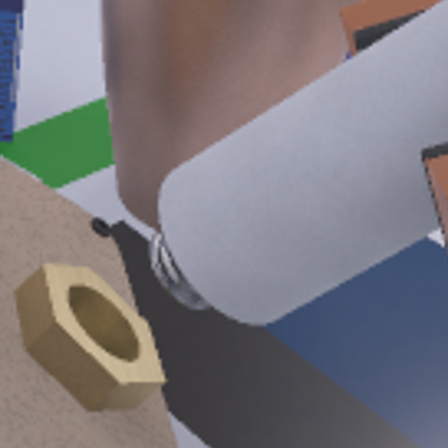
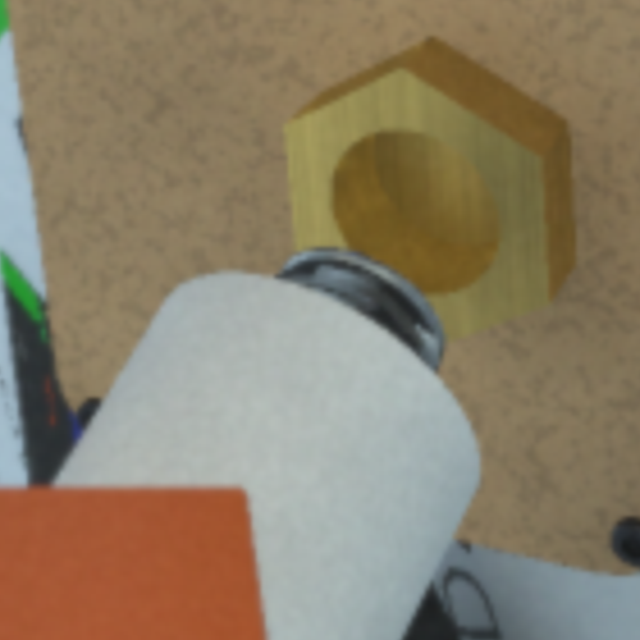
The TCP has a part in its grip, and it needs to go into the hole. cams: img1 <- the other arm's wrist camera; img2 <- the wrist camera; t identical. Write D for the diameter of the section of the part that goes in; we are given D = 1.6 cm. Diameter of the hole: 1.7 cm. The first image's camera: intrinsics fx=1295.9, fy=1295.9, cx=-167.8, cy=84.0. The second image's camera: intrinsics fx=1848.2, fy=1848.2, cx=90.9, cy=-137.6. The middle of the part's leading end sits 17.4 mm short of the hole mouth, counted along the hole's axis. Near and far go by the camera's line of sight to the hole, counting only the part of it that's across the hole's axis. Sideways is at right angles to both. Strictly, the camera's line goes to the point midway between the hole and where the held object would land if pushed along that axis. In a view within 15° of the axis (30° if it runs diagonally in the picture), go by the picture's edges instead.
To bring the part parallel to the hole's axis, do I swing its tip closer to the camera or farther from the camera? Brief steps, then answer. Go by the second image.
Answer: If it were straight, the part would be seen about 38° from end-on
It's seen about 55° from end-on
Its rear end leans 55 - 38 = 17° farther from the camera, so its tip points closer to the camera
Final answer: Farther

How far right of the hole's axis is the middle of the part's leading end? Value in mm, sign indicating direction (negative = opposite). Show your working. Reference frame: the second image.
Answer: Tip at (363,309), hole at (413,212)
Gap along the axis ≈ 17.4 mm
Pushed straight in, it lands at (436,220)
Its miss has a component of 22.7 px right
Scale that way ≈ 10.97 px/mm
Offset = 22.7 / 10.97 = 2.1 mm
Final answer: 2.1

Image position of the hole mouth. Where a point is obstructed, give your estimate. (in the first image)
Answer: (104,322)

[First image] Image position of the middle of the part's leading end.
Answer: (182,268)

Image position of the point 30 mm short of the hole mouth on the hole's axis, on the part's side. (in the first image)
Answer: (224,213)

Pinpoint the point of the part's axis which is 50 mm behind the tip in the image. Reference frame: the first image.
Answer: (420,127)

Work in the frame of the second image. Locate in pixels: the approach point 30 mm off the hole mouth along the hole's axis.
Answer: (276,373)

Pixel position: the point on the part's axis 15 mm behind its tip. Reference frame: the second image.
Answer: (289,443)

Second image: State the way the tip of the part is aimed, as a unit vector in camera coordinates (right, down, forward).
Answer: [0.50, -0.57, 0.66]

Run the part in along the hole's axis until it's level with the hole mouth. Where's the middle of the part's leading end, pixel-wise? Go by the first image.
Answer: (113,329)

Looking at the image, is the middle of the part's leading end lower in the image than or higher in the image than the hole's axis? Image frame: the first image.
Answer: Lower

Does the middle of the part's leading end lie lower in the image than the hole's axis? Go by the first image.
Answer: Yes
